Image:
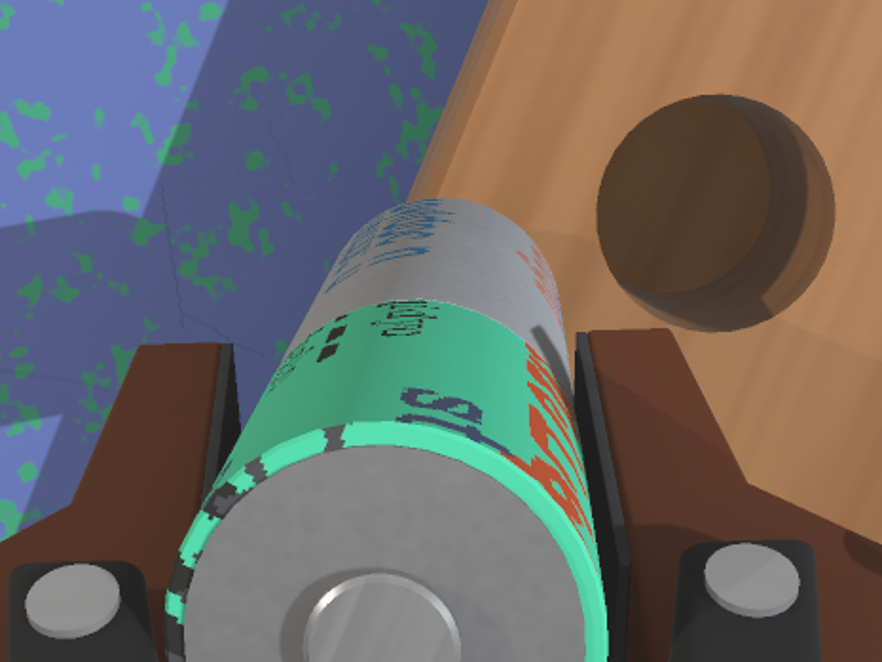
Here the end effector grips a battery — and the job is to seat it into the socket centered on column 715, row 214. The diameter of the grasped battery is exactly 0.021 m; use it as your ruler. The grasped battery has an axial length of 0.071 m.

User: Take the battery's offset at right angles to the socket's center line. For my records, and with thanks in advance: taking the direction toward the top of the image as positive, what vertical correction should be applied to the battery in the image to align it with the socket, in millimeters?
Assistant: +8.5 mm

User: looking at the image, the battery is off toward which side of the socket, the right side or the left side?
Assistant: the left side

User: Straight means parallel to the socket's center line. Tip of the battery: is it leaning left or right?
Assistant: Right.

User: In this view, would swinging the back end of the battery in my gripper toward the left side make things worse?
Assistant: Yes

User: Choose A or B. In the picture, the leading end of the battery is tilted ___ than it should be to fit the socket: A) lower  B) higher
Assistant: B

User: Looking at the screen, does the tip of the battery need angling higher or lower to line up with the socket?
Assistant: Lower
